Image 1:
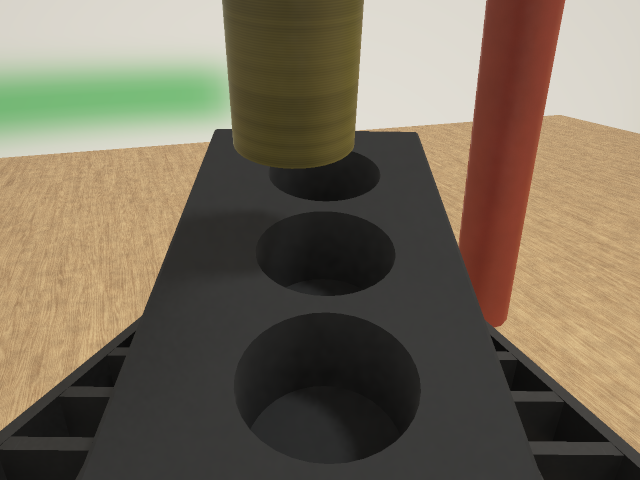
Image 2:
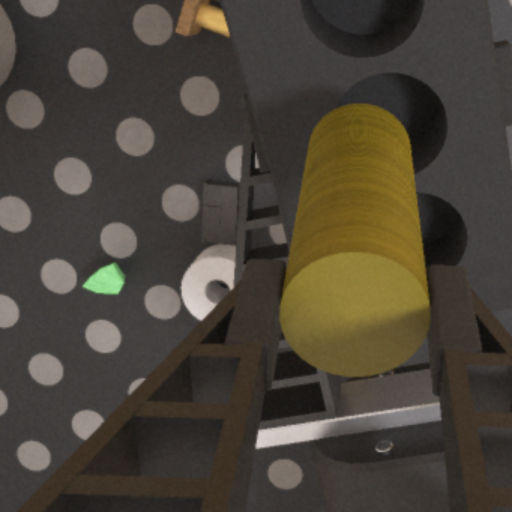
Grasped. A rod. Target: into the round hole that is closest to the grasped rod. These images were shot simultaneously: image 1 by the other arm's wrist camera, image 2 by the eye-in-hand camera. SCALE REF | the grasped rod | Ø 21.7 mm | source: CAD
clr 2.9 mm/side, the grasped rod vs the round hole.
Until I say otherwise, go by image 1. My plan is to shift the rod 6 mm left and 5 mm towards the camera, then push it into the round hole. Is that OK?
No. That move goes the wrong way. Shift the rod 6 mm right and 5 mm towards the camera. Then slide it straight in.
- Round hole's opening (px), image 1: (325, 249)
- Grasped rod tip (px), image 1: (294, 140)
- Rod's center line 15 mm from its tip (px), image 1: (293, 55)
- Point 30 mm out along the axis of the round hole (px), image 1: (329, 101)
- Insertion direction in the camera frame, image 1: [-0.02, 0.81, 0.59]
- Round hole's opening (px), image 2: (390, 127)
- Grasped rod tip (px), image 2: (359, 151)
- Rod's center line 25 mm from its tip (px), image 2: (358, 206)
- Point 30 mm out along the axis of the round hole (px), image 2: (392, 184)
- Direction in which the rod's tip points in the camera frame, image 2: [0.00, -0.44, 0.90]
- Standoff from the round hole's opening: 21 mm
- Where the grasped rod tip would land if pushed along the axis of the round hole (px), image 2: (361, 115)
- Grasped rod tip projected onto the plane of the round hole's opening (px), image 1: (295, 235)

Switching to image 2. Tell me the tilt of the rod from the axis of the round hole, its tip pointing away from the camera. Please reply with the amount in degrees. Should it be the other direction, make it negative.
0.8

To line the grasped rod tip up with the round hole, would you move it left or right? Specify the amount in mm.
7 mm right
